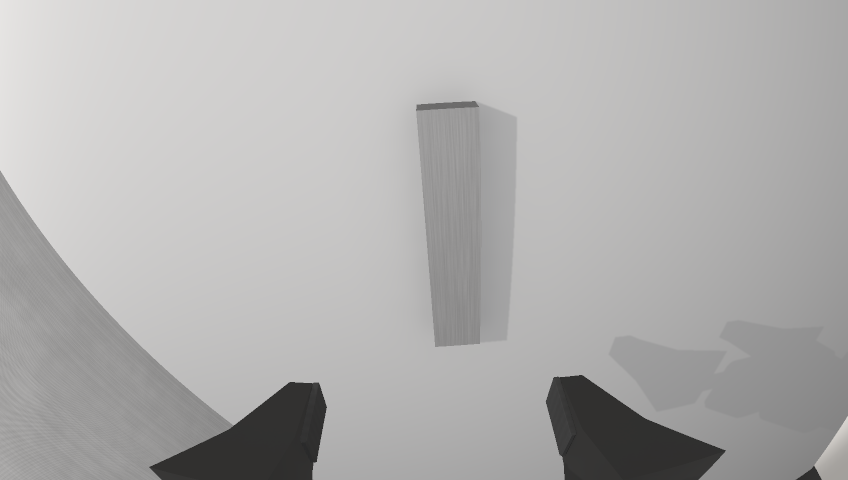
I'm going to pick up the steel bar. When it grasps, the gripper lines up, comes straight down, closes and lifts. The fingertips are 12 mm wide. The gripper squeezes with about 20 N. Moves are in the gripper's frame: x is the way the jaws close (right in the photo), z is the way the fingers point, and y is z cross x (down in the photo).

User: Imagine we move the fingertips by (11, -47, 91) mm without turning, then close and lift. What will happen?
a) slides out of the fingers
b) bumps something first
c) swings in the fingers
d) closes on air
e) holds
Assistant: e

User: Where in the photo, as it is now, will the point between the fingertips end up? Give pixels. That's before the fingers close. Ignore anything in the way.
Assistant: (456, 139)

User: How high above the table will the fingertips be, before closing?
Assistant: 5 mm

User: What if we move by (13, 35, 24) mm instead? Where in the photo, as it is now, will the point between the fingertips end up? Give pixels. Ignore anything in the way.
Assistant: (468, 398)

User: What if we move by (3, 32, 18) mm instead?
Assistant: (442, 408)
